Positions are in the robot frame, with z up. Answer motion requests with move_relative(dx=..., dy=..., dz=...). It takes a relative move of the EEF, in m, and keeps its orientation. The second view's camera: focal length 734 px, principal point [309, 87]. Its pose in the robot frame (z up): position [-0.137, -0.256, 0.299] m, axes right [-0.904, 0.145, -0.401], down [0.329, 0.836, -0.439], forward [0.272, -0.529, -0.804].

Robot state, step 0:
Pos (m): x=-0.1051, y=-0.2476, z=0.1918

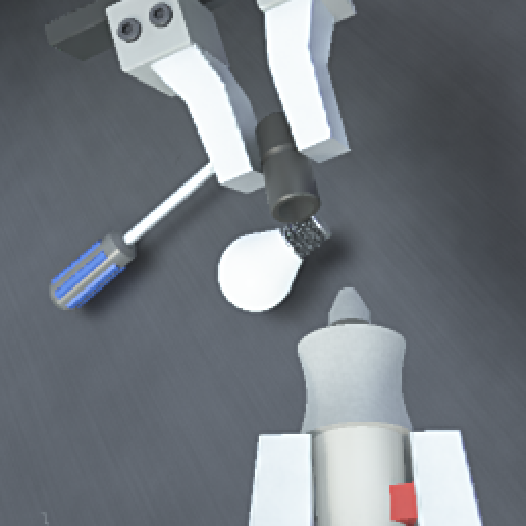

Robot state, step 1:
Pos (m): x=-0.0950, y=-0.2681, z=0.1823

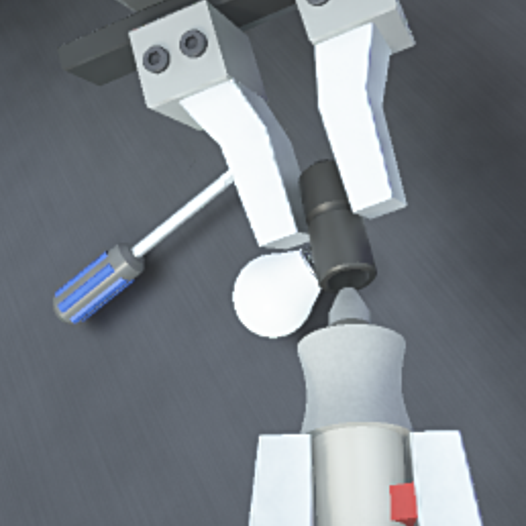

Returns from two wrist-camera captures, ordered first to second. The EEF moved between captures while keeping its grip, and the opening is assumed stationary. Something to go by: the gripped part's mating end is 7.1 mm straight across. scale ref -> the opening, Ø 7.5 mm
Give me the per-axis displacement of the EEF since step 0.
x=0.0101, y=-0.0205, z=-0.0095

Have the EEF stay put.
move_relative(dx=0.0000, dy=0.0000, dz=0.0000)

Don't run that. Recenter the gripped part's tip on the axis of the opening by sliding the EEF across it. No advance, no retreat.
move_relative(dx=-0.0010, dy=-0.0004, dz=0.0018)
